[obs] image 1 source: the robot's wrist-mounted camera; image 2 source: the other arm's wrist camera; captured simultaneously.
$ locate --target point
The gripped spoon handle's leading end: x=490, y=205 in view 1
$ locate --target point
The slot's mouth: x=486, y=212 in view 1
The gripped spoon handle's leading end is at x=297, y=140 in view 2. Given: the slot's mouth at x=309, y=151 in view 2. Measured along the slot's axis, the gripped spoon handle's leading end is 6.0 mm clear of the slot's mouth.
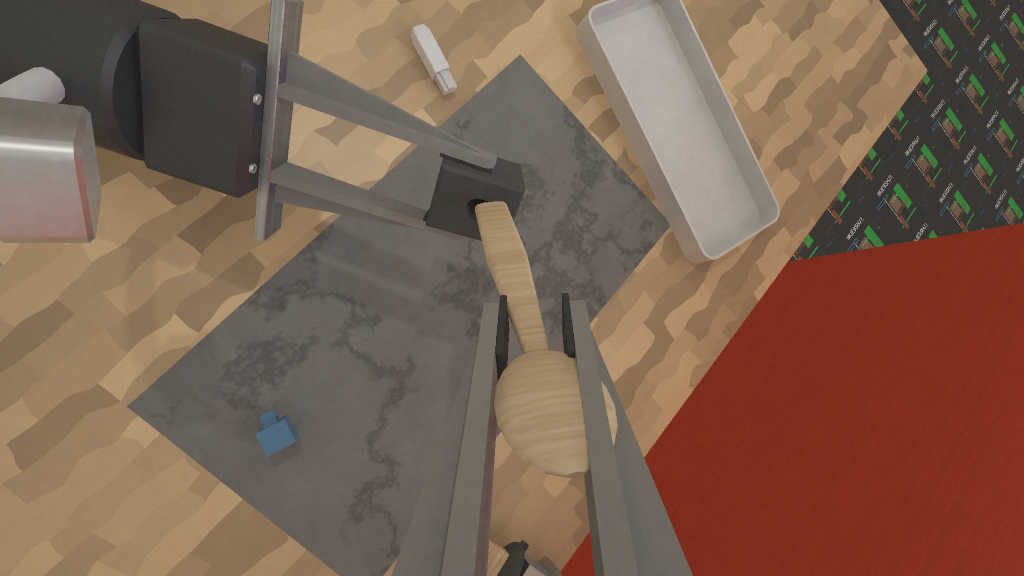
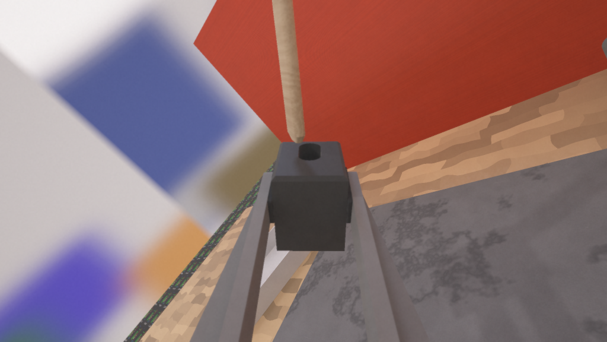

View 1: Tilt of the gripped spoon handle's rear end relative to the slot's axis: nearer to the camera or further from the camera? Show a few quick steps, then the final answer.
If it were straight, the gripped spoon handle would be seen about 22° from end-on
It's seen about 20° from end-on
Its rear end leans 22 - 20 = 2° nearer to the camera, so its leading end points further from the camera
Answer: nearer
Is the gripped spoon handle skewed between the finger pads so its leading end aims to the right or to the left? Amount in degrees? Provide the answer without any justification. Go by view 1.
left, 10 deg
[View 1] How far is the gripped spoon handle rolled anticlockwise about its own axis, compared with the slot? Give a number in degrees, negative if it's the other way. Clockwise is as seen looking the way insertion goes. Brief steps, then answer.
Across its leading end, its midline runs from x=480, y=206 to x=499, y=204
Matched to the slot, that would run from x=480, y=203 to x=499, y=207
So it's rolled about 22° anticlockwise
Answer: 22
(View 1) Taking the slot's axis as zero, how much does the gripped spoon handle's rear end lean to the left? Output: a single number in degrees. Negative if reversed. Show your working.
Leading end at x=490, y=205
50 mm back along its center line: x=503, y=247
If it were straight, that would be at x=491, y=252
The difference has a component of 12.3 px to the right
At about 2.51 px/mm, that's 12.3 / 2.51 = 4.9 mm
Its rear end leans asin(4.9 / 50) = 6° that way, so its leading end points to the left
Answer: -6
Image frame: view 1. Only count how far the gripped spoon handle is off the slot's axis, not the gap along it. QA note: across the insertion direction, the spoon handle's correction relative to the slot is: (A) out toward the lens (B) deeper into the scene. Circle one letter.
B
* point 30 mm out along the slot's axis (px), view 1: x=486, y=238
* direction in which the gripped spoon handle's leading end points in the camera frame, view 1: [-0.14, -0.48, 0.87]
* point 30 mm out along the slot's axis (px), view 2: x=308, y=92
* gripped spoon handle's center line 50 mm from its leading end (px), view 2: x=285, y=30
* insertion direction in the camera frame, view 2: [0.02, 0.88, 0.47]
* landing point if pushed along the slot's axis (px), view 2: x=297, y=151
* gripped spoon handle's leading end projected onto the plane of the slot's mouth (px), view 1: x=490, y=200
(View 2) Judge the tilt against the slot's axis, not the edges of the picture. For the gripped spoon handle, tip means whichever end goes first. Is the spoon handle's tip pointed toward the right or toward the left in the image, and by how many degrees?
Toward the right, 4°
